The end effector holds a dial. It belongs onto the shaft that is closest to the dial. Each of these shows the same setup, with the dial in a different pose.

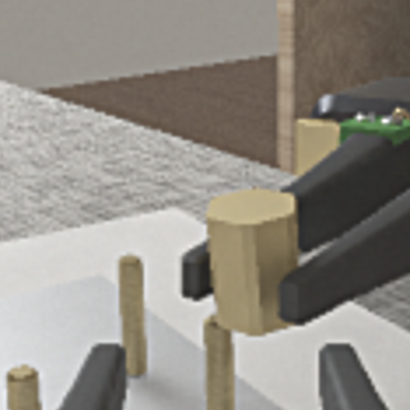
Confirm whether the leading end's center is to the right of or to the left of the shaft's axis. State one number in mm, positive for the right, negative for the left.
8.4

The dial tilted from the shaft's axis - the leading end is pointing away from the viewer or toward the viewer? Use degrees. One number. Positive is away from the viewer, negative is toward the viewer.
5

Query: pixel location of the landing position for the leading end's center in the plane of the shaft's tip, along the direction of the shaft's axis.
(260, 325)

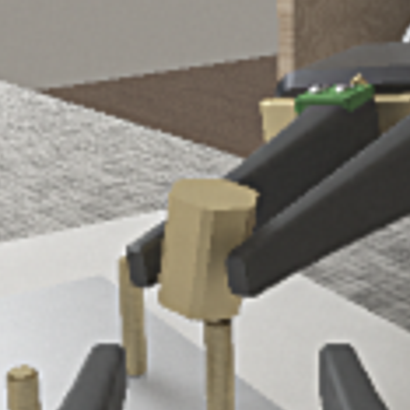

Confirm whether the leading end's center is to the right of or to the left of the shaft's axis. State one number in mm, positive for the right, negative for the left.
-3.4

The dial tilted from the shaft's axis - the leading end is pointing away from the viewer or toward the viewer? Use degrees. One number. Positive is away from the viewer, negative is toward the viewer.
3

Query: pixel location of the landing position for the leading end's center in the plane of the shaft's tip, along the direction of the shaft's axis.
(201, 319)

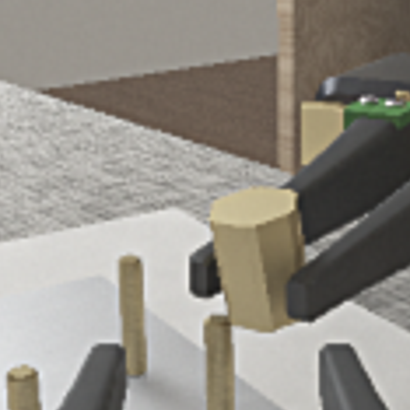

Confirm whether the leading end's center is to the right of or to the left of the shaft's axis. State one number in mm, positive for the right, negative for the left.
10.6

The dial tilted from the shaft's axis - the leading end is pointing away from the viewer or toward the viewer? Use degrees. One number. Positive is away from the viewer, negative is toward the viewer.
7

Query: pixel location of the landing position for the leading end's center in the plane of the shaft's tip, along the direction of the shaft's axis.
(270, 317)

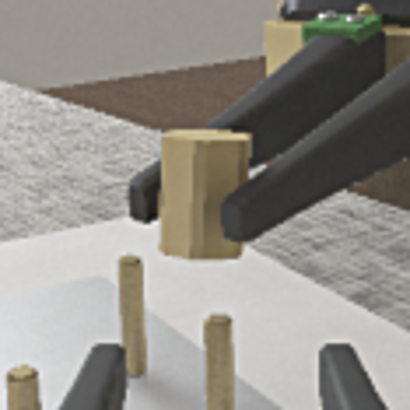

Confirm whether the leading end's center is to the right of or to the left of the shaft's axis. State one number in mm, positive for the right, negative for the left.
-2.8

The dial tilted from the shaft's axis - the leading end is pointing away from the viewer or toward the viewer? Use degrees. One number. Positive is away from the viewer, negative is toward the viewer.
-7

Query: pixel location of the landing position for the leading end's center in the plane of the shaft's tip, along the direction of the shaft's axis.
(204, 317)

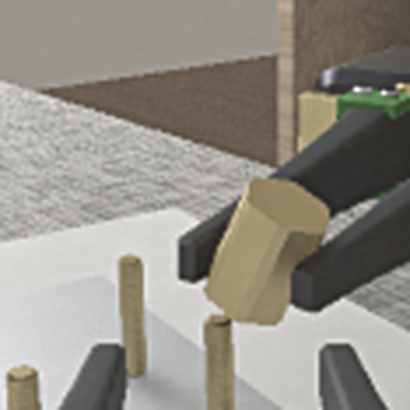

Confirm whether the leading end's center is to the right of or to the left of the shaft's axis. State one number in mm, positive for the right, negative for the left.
5.2

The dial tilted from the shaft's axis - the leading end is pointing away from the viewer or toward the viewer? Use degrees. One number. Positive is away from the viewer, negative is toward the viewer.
15

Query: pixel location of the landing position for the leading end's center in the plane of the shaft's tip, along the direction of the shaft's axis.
(244, 322)

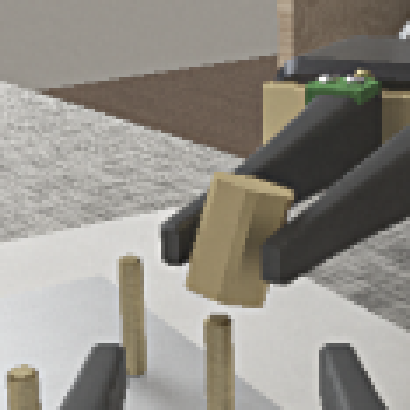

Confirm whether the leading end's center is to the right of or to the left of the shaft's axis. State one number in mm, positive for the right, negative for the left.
1.3

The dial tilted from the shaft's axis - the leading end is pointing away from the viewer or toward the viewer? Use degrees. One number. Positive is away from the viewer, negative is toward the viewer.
-8

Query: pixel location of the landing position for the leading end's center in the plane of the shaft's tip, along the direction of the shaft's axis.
(224, 313)

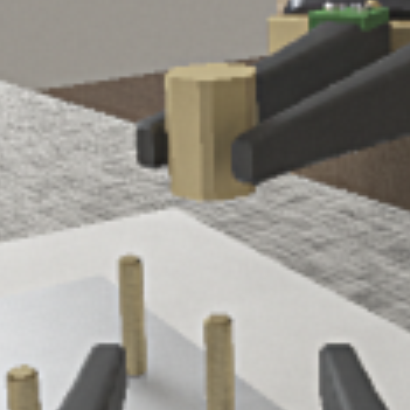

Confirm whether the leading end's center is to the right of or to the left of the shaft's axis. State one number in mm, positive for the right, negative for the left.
0.0

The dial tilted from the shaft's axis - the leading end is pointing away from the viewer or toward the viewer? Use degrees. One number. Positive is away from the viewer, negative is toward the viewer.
0

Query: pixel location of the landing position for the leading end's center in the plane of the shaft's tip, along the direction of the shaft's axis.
(218, 317)

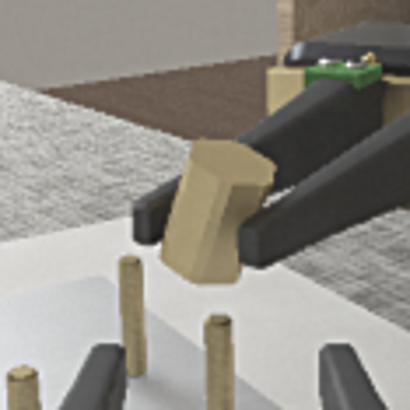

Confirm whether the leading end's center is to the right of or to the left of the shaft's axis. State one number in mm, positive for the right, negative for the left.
-3.2

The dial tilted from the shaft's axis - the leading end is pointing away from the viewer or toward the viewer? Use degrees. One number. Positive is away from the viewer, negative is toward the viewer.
12

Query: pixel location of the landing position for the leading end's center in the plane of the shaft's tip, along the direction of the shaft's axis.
(202, 316)
